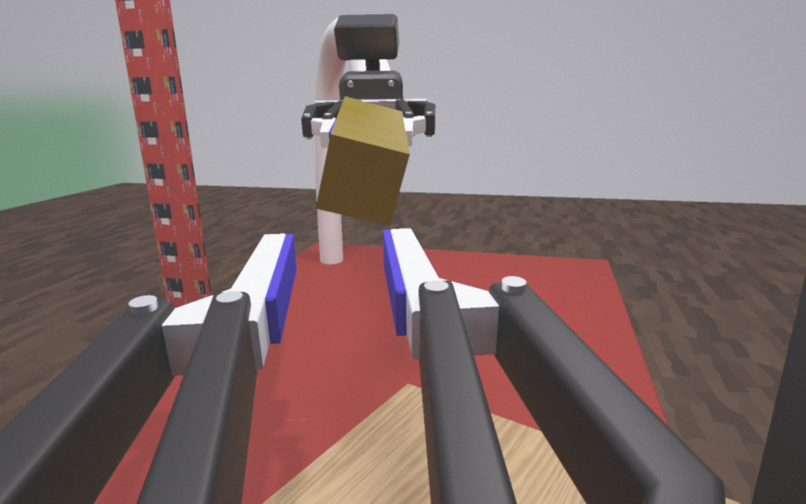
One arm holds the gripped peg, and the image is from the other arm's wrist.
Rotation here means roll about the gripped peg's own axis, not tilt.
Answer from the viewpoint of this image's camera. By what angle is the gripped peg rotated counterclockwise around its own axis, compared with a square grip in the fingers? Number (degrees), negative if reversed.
-16
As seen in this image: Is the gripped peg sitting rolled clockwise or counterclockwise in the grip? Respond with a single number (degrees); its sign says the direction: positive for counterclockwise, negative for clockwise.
-16
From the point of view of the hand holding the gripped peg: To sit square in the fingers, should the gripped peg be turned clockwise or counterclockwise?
clockwise
